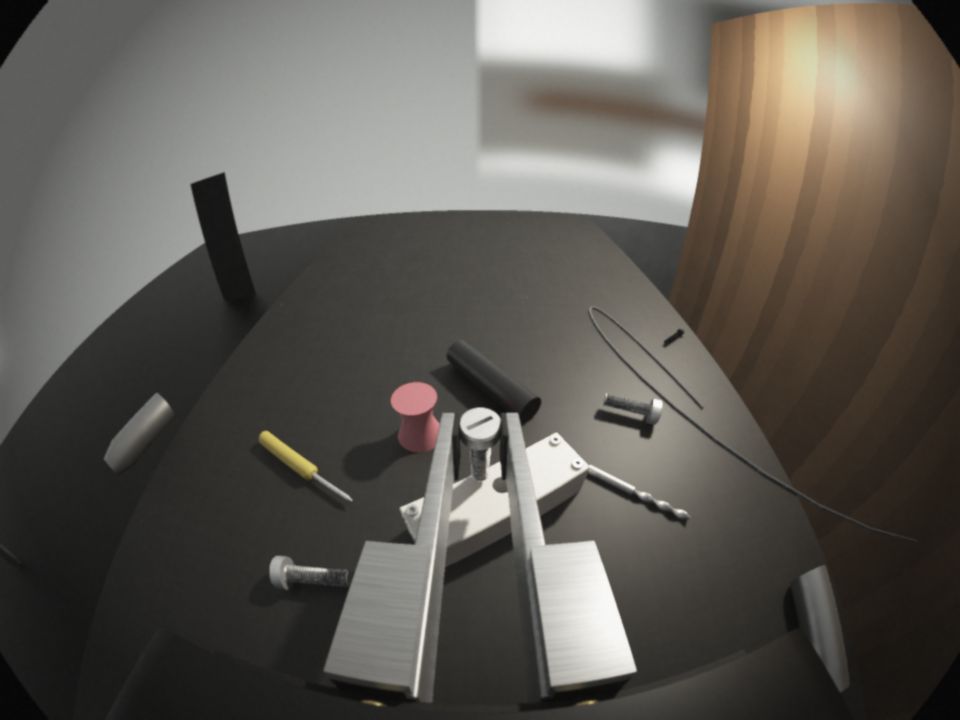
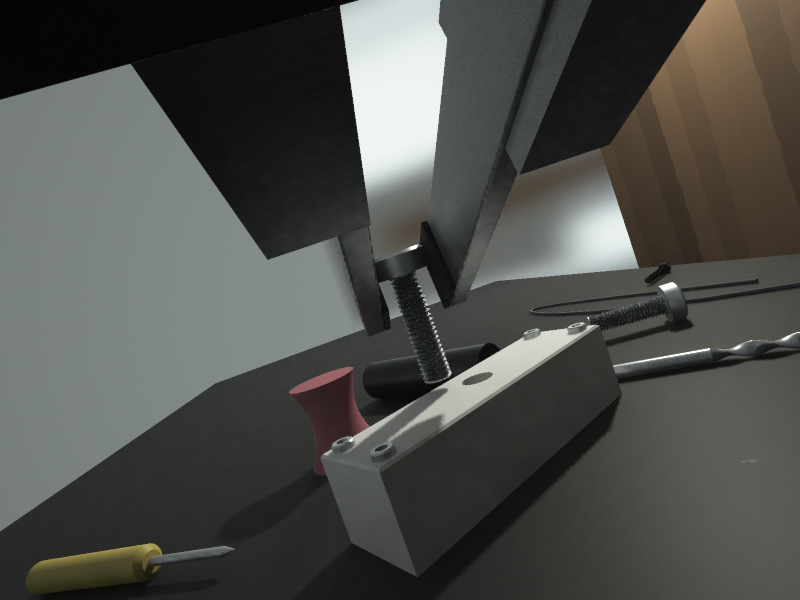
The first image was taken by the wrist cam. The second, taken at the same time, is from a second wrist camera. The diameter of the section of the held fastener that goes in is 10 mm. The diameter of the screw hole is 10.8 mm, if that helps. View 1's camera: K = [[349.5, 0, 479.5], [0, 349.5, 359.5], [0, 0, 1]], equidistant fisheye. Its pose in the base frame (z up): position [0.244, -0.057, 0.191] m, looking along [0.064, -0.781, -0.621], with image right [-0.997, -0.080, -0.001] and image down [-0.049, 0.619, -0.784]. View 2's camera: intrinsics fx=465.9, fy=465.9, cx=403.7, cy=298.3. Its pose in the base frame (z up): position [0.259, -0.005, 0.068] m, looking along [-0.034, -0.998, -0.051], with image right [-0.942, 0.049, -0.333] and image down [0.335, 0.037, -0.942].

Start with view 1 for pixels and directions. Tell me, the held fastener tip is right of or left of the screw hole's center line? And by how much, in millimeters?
left, 12 mm
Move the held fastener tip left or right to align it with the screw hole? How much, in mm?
right, 12 mm
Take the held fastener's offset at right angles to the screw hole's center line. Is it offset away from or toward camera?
Away
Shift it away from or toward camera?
Toward
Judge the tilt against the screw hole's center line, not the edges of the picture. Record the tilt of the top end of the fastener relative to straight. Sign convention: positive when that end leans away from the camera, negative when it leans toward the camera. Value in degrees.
-3°
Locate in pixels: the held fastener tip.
x=480, y=474
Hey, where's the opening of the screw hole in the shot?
x=502, y=484
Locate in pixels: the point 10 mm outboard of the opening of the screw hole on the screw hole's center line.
x=502, y=475
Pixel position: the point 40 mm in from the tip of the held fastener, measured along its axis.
x=480, y=429
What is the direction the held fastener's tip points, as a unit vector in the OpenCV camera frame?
[0.01, 0.75, 0.66]
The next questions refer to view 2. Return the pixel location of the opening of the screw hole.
x=477, y=378
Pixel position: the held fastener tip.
x=438, y=377
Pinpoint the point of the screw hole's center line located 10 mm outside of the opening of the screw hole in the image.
x=467, y=350
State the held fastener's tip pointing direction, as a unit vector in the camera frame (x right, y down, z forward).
[0.33, 0.94, 0.10]
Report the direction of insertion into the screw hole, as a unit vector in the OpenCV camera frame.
[0.33, 0.94, 0.05]
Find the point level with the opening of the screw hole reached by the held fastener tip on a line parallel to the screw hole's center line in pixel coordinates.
x=441, y=388
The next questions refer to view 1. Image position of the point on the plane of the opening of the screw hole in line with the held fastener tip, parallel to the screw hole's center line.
x=480, y=477
